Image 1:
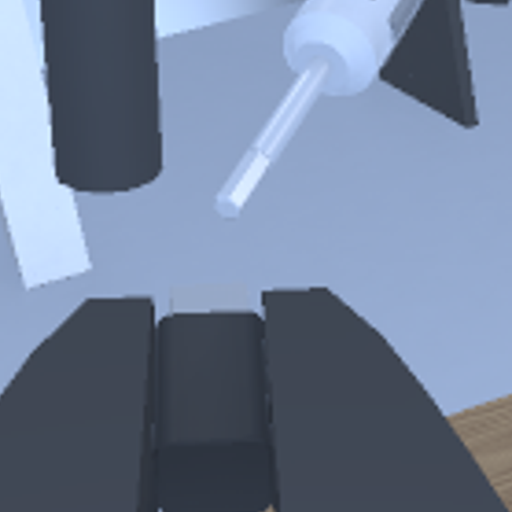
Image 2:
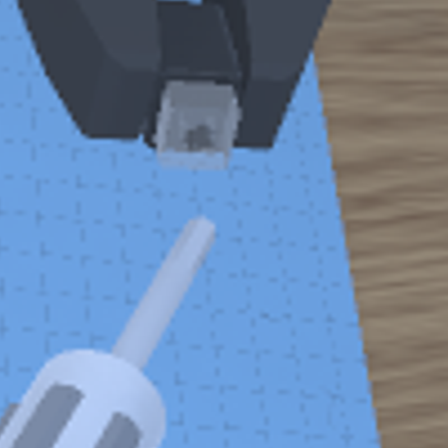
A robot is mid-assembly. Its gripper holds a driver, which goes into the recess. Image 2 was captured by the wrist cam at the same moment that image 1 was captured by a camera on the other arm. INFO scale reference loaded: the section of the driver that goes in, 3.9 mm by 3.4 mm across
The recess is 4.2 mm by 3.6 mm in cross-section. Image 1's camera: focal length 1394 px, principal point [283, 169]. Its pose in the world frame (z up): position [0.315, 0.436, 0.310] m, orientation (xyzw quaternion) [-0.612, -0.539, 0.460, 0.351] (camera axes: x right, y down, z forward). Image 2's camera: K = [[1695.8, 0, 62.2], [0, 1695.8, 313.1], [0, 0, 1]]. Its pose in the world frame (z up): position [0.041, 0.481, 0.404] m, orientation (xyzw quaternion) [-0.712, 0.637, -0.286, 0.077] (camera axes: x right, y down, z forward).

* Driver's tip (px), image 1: [226, 209]
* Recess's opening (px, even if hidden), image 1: [210, 313]
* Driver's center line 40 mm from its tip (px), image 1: [339, 38]
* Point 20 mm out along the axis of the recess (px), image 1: [207, 200]
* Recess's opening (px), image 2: [199, 139]
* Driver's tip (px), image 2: [202, 229]
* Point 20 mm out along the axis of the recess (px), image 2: [224, 236]
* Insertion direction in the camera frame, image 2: [-0.08, -0.65, 0.75]
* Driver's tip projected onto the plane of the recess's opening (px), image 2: [181, 139]
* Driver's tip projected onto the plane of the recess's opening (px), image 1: [230, 314]
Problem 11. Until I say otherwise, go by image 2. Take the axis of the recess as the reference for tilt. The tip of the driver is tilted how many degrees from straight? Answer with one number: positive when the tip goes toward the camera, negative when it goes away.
-11.2°
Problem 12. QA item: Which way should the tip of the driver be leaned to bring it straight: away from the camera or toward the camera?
The tip should be leaned 11.2° toward the camera.
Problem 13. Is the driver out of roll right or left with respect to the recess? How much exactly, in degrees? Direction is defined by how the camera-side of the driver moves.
Unclear from this view: somewhere between 36.0 degrees left and 2.0 degrees left. I'd look again from closer, or from another side.
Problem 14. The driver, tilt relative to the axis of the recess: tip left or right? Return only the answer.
Right
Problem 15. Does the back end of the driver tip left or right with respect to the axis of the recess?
Left
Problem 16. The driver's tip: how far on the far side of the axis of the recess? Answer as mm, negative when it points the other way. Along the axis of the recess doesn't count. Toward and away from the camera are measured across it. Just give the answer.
-1
